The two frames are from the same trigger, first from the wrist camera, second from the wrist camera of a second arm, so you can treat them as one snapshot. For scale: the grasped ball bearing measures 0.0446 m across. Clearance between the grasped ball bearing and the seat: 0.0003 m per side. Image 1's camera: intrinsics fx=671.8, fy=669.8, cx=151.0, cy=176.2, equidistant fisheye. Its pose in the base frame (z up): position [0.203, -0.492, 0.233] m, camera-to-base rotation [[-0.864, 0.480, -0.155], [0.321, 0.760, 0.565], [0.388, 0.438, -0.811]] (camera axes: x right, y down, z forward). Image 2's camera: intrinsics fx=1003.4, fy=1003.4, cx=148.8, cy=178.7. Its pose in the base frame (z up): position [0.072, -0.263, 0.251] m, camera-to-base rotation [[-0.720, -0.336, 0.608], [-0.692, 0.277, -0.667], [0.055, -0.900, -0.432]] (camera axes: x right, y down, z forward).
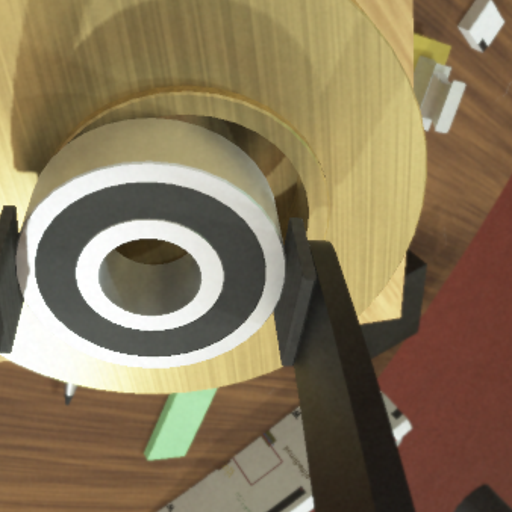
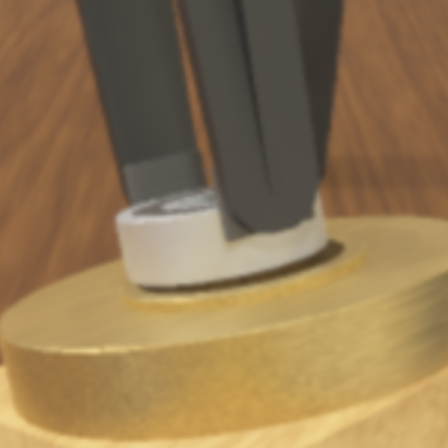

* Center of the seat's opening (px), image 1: x=184, y=226
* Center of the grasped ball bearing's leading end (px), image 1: x=152, y=228
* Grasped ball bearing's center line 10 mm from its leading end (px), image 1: x=150, y=264
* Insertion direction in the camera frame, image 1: [0.03, -0.54, 0.84]
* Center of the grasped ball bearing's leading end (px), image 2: x=226, y=257
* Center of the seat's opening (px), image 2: x=240, y=264
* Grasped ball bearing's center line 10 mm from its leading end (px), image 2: x=218, y=213
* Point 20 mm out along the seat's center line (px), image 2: x=222, y=173
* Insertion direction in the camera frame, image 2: [0.20, 0.98, 0.09]
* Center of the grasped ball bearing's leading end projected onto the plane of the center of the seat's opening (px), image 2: x=227, y=262
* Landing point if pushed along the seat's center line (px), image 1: x=152, y=225
